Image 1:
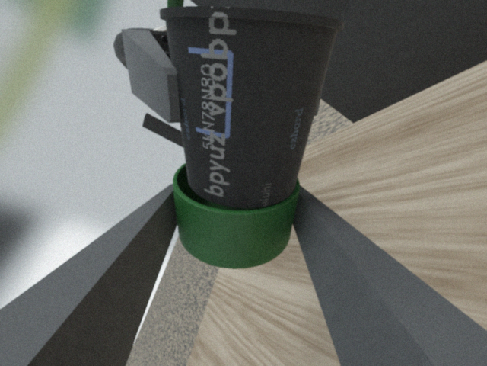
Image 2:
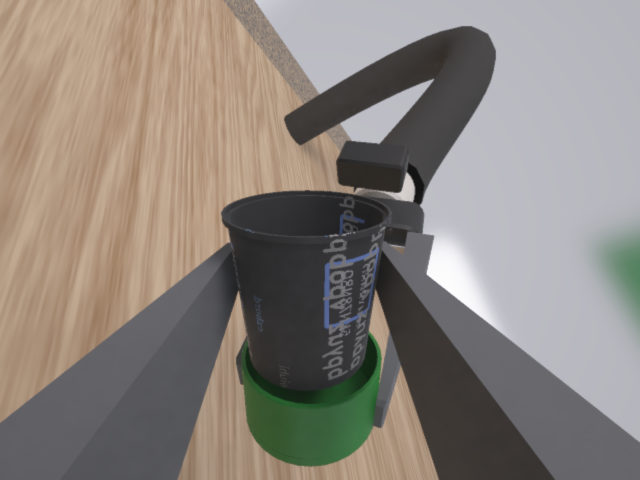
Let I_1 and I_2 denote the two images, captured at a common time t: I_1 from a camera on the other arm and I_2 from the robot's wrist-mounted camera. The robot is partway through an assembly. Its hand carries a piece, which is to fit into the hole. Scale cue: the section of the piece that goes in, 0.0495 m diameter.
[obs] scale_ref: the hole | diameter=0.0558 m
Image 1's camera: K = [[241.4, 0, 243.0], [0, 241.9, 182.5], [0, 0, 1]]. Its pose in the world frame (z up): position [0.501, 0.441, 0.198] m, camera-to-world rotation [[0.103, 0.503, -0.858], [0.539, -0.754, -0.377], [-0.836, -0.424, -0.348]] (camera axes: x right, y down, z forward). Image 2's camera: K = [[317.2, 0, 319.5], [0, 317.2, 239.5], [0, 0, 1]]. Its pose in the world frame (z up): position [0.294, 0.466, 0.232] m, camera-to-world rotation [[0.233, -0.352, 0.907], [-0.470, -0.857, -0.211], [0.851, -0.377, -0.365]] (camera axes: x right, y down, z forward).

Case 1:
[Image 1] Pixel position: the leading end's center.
(241, 176)
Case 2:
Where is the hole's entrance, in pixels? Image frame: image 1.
(237, 175)
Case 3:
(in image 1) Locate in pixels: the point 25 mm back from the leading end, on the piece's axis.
(245, 124)
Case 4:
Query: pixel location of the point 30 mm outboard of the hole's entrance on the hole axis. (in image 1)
(239, 111)
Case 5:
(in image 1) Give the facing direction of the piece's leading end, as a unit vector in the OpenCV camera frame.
[-0.06, 0.86, 0.50]
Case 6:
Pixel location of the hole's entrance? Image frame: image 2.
(311, 349)
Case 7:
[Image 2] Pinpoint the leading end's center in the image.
(308, 345)
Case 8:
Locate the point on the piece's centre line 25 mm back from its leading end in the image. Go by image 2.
(307, 294)
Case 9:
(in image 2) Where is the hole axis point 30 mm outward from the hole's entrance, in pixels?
(312, 287)
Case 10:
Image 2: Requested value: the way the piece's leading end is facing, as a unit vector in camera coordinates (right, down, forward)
[-0.01, 0.93, 0.36]
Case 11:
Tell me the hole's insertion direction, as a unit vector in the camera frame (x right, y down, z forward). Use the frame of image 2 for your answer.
[-0.02, 0.93, 0.36]
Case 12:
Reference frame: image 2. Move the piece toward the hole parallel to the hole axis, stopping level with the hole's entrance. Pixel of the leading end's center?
(308, 345)
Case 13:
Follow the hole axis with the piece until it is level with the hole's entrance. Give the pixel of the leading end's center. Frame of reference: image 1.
(241, 177)
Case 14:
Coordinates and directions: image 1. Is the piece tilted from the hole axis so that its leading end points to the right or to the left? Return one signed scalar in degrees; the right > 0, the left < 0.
0
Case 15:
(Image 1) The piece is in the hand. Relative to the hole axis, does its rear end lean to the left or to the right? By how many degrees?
0 degrees
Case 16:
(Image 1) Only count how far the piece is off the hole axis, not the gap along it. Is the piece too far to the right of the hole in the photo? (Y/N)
Y
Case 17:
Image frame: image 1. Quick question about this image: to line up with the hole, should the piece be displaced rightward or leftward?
It should be displaced leftward.
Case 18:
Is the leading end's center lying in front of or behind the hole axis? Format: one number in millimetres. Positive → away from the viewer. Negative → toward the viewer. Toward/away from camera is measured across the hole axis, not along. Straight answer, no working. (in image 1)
-1.5
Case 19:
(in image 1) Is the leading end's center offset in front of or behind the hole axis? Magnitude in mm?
in front, 1.5 mm
